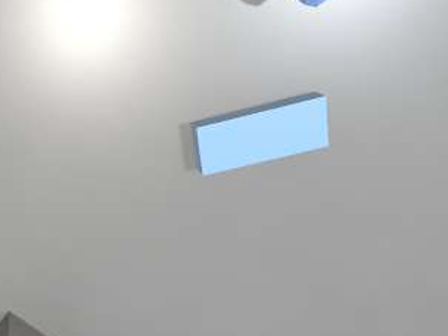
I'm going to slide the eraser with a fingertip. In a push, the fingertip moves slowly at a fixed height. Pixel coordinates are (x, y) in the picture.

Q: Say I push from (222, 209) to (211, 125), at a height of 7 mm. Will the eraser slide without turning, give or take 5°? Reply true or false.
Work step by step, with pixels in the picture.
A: In the picture, it goes mostly up.
The center of mass is at (258, 134).
The push's line passes left of the center of mass.
Pushing up, left of the center of mass, turns it clockwise.
Answer: false
